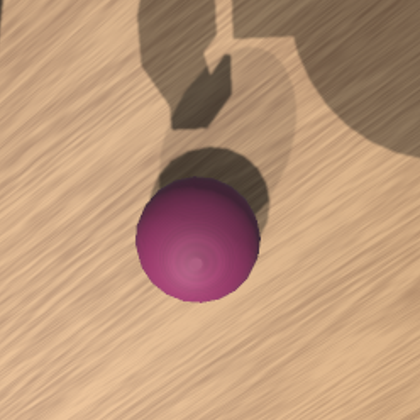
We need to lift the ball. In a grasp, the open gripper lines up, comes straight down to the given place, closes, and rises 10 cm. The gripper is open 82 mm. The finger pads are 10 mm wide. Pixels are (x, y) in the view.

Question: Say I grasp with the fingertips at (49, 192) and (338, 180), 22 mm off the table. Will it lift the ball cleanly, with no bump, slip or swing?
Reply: No
